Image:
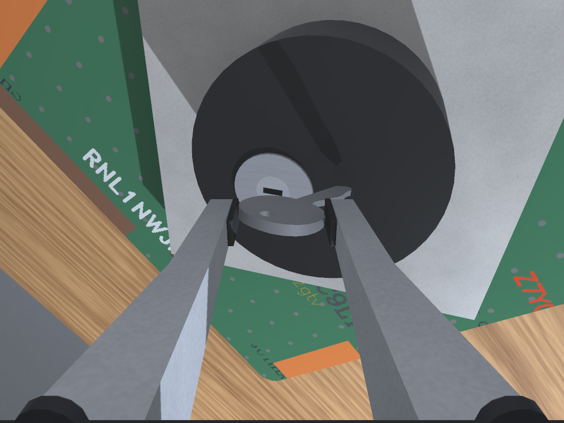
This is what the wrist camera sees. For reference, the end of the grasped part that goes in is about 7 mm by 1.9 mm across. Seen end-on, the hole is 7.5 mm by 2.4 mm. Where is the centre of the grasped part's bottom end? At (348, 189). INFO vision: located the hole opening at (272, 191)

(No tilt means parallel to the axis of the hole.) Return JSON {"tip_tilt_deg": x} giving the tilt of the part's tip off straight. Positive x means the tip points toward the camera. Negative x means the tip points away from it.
{"tip_tilt_deg": -9}

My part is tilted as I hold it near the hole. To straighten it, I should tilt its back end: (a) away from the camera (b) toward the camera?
a

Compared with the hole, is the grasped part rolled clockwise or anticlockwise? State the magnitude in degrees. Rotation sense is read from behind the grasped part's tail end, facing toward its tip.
2° anticlockwise

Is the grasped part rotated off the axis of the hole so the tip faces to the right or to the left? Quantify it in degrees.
24° right

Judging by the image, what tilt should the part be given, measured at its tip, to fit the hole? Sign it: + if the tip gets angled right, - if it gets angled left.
-24°

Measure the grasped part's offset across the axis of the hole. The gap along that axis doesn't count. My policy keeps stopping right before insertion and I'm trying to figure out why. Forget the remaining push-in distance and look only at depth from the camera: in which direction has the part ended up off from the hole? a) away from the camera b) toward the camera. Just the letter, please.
b

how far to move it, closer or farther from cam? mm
farther, 15.0 mm

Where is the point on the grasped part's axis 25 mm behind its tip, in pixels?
(312, 202)

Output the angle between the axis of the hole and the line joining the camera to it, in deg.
34

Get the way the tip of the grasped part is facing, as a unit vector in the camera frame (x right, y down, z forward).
[0.56, -0.20, 0.80]

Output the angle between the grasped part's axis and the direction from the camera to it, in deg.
27

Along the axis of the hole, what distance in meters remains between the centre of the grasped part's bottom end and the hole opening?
0.0030 m

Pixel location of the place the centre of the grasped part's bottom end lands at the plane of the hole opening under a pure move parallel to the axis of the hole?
(349, 185)
